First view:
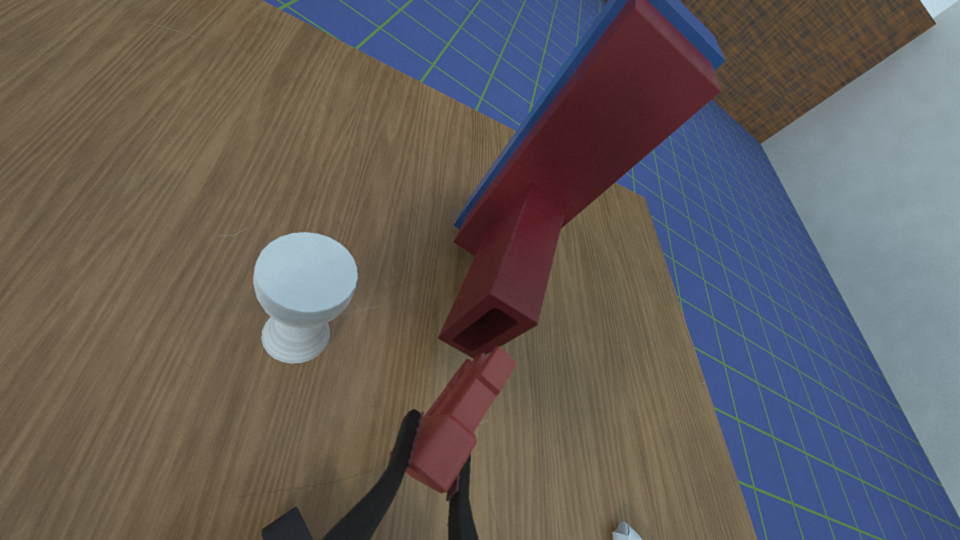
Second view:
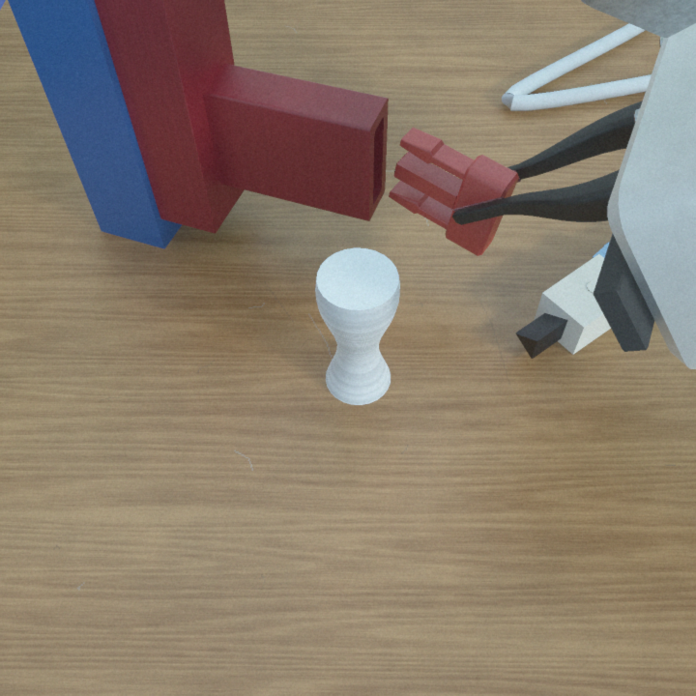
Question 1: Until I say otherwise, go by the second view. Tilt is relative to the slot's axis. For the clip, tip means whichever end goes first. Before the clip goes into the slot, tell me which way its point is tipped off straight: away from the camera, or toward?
Away
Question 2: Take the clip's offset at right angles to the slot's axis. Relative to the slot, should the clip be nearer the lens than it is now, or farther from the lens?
Nearer
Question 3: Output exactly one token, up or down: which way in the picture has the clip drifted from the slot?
up
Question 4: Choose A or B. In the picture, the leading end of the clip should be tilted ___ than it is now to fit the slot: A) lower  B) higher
A
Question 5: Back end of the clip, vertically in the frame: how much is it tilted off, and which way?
15°, down
